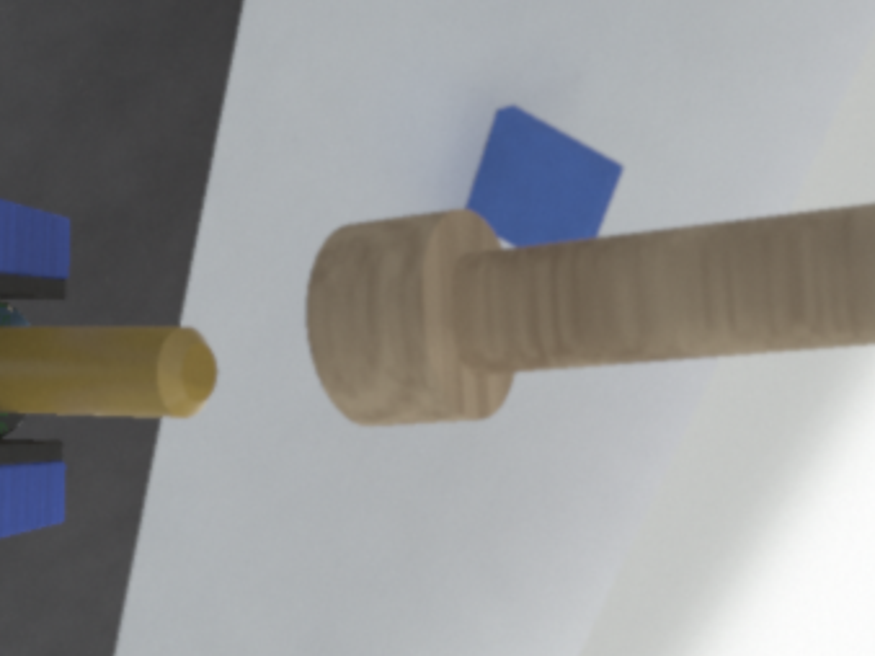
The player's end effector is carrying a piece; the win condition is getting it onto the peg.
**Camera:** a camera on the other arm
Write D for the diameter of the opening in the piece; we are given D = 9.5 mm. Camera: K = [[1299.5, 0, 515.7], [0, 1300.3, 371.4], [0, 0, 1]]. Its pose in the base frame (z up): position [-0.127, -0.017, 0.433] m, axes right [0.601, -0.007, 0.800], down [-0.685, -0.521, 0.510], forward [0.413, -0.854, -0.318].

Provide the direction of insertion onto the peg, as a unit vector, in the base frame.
[-0.39, -0.32, -0.87]
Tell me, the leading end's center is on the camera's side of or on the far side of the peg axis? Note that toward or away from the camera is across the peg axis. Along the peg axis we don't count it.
Far side
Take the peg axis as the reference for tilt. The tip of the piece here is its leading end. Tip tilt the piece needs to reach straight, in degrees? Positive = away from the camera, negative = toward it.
-3°
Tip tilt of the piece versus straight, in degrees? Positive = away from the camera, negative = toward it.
+3°
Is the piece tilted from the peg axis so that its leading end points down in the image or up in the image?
Down
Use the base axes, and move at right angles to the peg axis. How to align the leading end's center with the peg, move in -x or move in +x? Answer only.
-x
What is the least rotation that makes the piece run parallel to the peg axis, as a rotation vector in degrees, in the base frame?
[5, -2, -1]
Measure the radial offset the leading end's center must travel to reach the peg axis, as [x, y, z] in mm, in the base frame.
[-4.9, -0.2, 2.2]
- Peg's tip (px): [199, 372]
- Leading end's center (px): [362, 325]
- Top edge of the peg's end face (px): [199, 342]
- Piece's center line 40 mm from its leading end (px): [788, 282]
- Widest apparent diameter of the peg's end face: 59 px
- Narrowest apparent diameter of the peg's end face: 36 px
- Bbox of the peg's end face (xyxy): [181, 342, 217, 402]
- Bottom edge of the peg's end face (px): [199, 402]
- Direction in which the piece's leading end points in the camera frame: [-0.90, 0.07, 0.43]
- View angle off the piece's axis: 58°
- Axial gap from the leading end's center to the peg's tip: 16.1 mm
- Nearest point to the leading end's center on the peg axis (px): [346, 375]
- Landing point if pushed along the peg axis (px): [218, 325]
